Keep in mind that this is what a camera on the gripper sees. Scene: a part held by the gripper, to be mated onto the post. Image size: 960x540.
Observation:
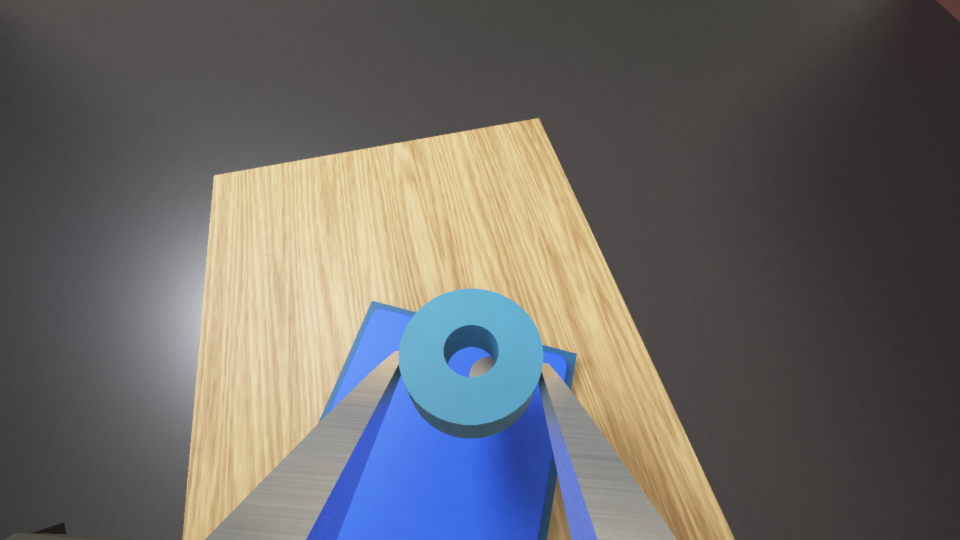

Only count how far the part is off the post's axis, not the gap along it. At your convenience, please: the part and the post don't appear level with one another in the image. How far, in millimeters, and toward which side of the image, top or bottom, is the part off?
Toward the top, 1.1 mm
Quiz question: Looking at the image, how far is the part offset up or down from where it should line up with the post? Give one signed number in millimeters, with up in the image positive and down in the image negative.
+1.1 mm
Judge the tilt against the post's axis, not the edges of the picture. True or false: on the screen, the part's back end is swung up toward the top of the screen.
True
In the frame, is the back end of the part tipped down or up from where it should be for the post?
up
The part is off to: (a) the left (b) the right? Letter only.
a
